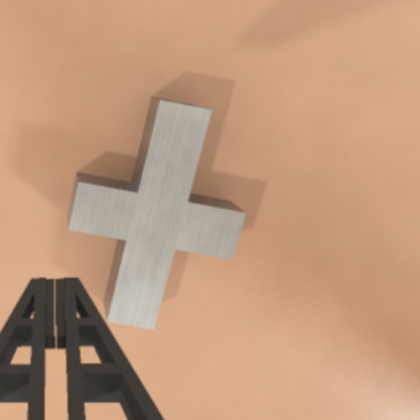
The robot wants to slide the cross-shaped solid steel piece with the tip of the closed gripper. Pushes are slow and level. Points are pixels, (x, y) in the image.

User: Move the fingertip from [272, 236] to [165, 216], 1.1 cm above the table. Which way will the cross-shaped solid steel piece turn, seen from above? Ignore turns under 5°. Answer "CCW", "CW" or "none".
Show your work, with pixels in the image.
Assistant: In the image, it goes mostly left.
The center of mass is at [152, 214].
The push's line passes through the center of mass.
Pushing left, through the center of mass, slides it with almost no turn.
Answer: none
